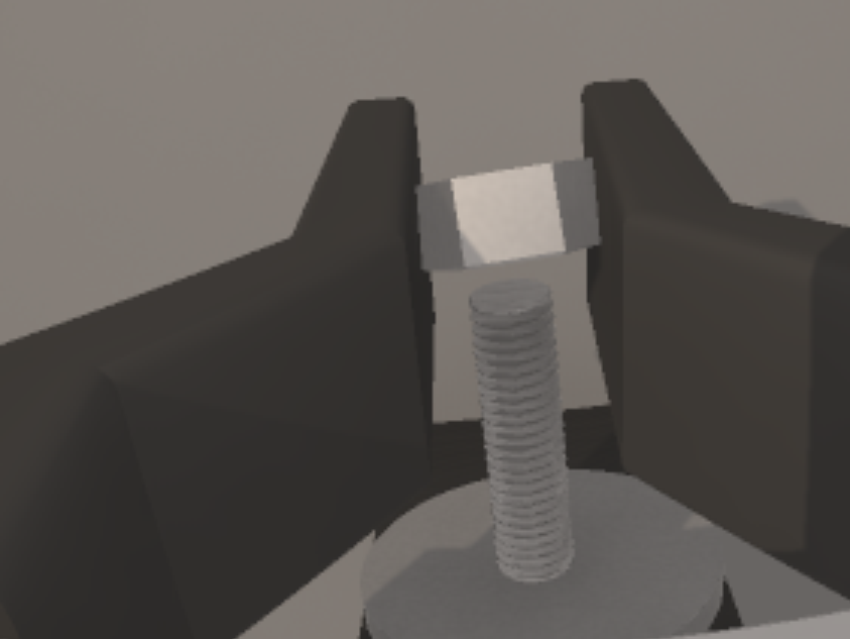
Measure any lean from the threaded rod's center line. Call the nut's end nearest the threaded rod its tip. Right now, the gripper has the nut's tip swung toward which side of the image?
Right

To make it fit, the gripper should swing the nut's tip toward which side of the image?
Left

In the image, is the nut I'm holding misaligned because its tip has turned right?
Yes

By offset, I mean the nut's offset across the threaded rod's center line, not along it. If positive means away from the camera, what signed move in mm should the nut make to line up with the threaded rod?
+13.1 mm

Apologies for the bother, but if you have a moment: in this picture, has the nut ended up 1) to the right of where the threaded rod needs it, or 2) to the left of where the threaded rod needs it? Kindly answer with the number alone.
1

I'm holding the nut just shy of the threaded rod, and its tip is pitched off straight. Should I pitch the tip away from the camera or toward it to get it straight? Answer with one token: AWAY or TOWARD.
AWAY
